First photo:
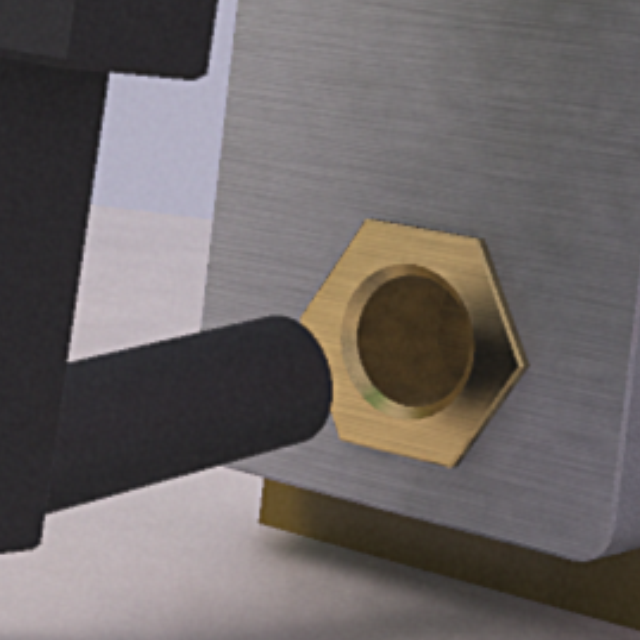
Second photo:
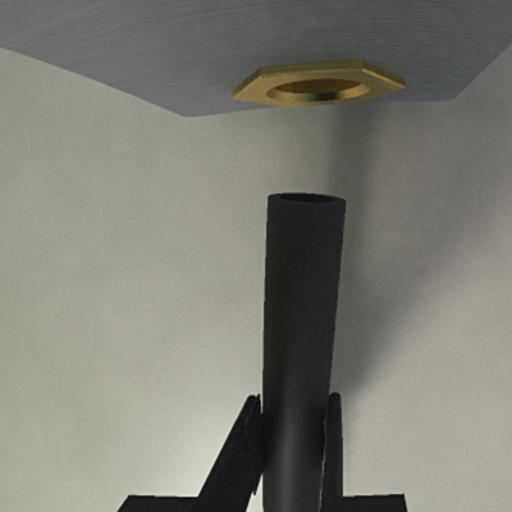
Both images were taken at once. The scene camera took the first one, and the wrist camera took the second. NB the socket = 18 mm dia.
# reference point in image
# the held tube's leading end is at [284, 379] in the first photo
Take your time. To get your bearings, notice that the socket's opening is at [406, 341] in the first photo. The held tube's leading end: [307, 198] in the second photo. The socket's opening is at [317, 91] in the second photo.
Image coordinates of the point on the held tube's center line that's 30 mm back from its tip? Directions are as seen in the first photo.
[116, 422]

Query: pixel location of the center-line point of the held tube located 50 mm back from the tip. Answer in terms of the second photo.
[295, 397]

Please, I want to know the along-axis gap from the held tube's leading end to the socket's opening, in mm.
22.5 mm

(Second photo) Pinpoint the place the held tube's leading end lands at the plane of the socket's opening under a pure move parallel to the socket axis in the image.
[301, 97]

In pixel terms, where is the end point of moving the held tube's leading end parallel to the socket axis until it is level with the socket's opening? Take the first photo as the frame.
[378, 369]

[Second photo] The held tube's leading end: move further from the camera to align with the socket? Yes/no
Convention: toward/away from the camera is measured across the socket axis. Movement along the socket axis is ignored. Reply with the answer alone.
No

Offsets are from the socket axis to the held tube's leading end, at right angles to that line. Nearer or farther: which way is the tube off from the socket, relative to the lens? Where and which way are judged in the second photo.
Farther

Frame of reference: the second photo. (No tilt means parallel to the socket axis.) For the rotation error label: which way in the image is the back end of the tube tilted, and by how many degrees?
Left, 7°

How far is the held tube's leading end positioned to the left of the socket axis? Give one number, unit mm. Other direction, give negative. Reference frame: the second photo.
3.4

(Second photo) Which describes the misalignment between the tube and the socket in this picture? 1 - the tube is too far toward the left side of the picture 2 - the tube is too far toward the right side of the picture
1

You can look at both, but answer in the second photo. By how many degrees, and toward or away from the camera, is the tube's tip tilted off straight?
9 degrees, toward the camera.

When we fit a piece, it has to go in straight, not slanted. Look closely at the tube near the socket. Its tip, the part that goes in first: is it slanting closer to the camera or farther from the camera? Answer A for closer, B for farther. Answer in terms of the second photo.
A

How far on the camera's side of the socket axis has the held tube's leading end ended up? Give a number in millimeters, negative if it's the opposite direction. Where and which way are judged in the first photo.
-4.9

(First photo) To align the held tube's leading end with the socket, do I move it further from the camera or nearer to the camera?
Nearer
